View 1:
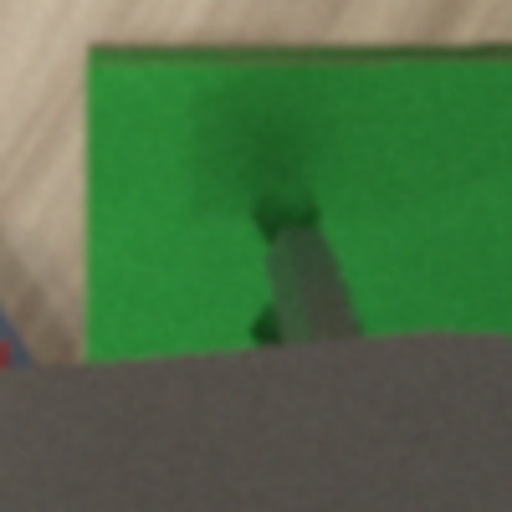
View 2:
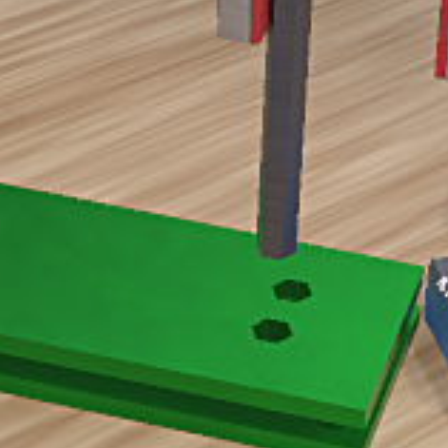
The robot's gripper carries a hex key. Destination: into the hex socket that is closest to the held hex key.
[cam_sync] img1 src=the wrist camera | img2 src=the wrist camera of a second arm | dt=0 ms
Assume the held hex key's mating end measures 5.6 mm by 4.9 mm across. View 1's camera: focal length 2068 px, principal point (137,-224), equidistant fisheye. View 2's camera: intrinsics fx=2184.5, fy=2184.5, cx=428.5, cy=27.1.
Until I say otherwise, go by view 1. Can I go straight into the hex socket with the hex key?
Yes. It's lined up and straight, so guide it straight in.
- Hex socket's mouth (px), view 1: (286,215)
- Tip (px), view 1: (300,257)
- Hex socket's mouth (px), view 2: (272,330)
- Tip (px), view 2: (276,250)
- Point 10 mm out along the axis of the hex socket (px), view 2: (275,270)
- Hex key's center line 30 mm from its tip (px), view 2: (287,56)
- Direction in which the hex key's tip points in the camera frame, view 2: [-0.08, 0.88, 0.48]
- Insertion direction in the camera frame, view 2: [-0.08, 0.88, 0.47]
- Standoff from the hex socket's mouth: 13 mm
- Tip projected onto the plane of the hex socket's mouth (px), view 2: (271,330)
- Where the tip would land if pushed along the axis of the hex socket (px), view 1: (288,215)
